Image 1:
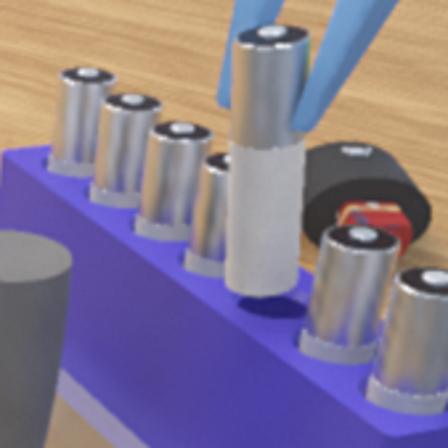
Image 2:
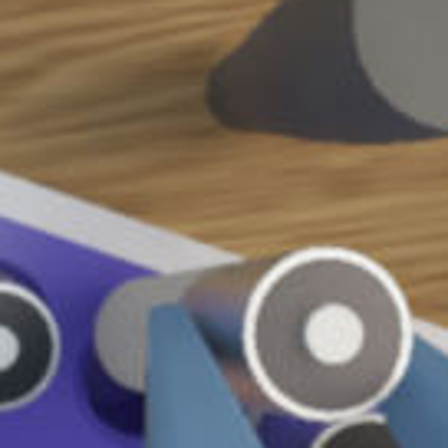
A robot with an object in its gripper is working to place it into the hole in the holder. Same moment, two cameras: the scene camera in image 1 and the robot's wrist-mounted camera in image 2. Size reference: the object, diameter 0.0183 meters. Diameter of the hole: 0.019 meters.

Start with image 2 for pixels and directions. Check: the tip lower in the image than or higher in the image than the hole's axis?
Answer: higher
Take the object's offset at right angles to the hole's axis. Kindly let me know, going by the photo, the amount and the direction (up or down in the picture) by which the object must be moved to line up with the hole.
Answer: Down, 9 mm
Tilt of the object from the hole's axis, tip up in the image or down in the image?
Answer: down
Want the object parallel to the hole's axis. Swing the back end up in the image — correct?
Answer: no
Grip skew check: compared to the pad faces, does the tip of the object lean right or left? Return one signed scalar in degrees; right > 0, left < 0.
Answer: -5
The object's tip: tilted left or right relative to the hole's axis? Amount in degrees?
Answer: left, 5 deg
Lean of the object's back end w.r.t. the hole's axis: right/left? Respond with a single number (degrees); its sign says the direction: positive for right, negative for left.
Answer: 5
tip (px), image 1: (261, 282)
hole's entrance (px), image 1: (274, 301)
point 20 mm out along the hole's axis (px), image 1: (289, 231)
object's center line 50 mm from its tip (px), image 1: (269, 96)
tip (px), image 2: (150, 334)
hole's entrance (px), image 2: (143, 382)
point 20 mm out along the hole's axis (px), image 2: (168, 402)
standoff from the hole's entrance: 8 mm
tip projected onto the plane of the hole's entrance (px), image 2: (140, 329)
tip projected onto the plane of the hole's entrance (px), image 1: (255, 310)
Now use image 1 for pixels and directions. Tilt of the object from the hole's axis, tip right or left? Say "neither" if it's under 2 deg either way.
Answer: right
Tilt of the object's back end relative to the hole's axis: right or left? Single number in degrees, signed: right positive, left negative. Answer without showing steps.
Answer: -8
